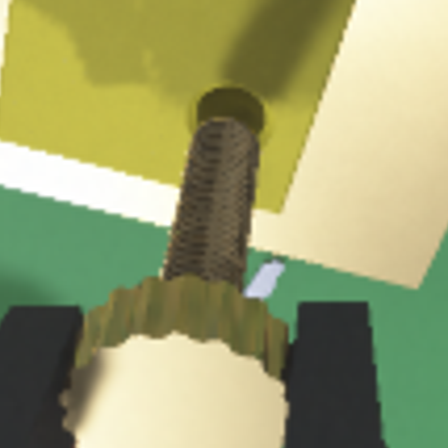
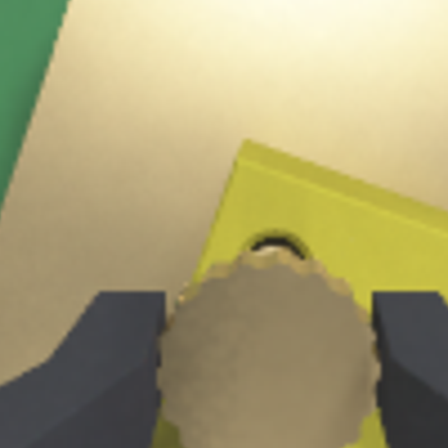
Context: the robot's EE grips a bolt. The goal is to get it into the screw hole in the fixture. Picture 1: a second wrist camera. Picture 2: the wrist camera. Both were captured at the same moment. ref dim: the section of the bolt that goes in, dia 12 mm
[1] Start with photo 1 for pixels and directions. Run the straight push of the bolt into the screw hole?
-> Yes. It's lined up and straight, so push it straight in.
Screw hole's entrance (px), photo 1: [230, 121]
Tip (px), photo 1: [225, 145]
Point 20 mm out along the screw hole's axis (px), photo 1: [218, 187]
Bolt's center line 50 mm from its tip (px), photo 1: [190, 351]
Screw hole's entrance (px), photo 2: [274, 270]
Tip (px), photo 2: [274, 278]
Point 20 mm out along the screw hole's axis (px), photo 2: [273, 292]
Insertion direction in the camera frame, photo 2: [0.01, -0.15, 0.99]
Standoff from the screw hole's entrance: 7.8 mm
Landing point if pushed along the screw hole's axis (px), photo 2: [274, 270]
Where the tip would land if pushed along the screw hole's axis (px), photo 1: [230, 121]
